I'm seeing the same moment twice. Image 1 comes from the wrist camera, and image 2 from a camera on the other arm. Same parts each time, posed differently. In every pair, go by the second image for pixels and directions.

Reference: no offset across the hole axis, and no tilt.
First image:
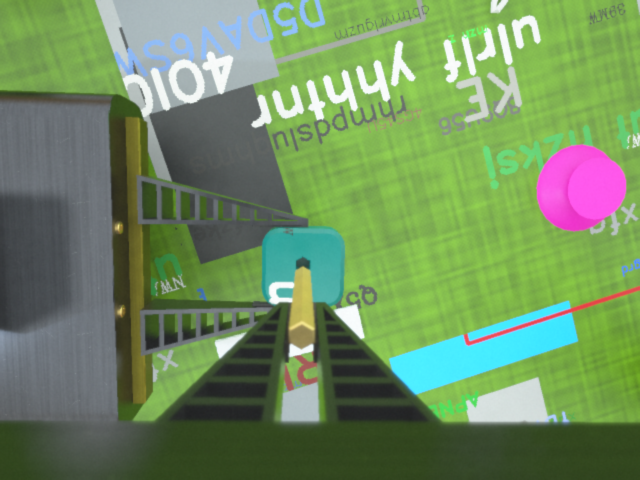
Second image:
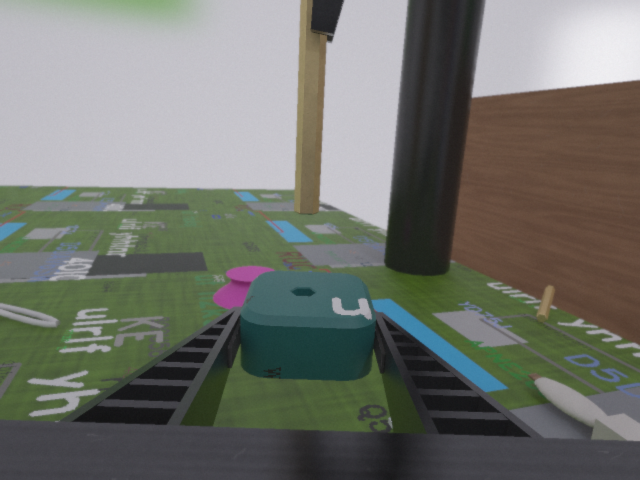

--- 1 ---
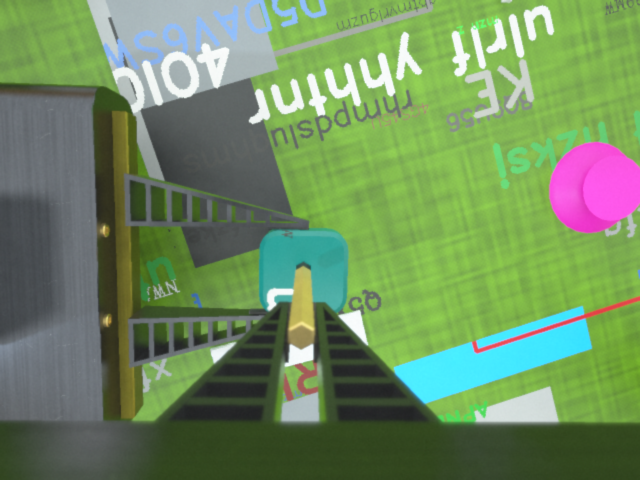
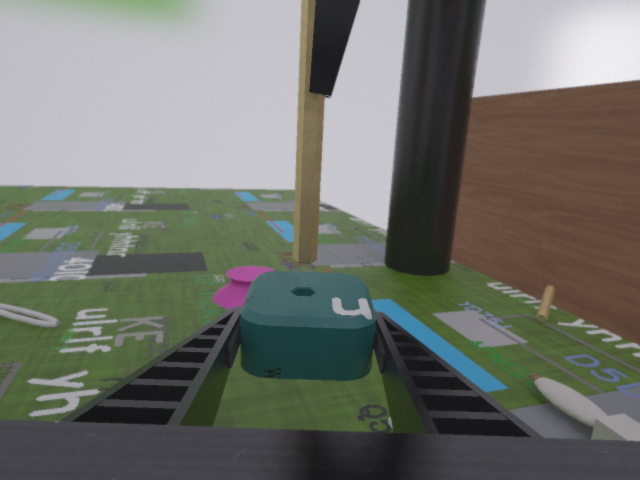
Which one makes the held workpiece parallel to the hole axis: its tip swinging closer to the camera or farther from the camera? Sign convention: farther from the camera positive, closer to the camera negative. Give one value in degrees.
0
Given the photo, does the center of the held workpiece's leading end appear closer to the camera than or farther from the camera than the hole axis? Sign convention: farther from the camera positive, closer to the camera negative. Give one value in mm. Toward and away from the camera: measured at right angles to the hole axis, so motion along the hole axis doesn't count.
-0.1
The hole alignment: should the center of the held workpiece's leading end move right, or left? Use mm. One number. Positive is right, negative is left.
0.0
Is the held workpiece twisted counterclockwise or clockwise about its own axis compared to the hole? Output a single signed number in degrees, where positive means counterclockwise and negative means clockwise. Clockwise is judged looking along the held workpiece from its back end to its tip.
0
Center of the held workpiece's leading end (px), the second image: (304, 260)
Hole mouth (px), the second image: (303, 291)

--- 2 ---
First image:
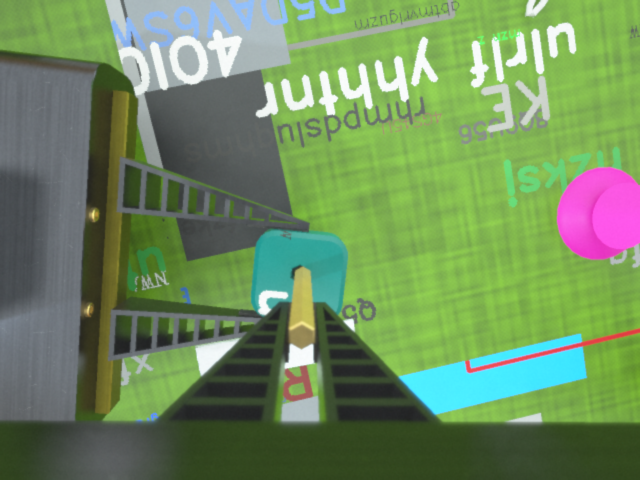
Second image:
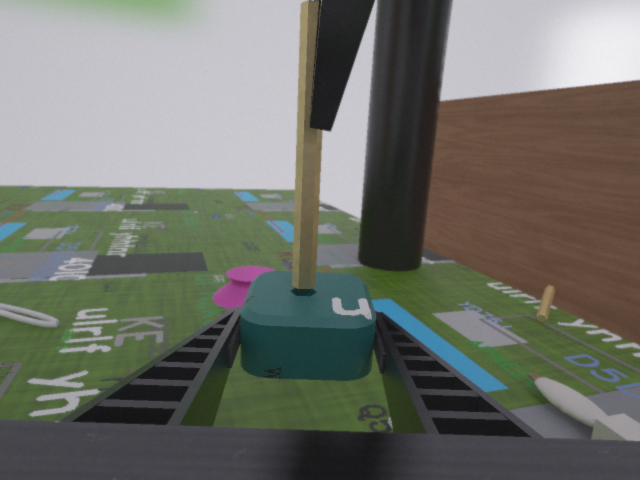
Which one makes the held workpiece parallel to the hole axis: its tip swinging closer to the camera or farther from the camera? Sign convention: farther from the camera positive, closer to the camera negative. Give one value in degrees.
0
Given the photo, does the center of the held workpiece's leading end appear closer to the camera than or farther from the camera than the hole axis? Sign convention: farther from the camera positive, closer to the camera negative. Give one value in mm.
1.3
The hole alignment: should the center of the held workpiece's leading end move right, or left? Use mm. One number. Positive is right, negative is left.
0.0
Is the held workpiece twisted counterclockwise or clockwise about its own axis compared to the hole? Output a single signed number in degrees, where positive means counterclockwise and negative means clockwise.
5
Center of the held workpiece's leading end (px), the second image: (303, 286)
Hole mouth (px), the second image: (303, 291)
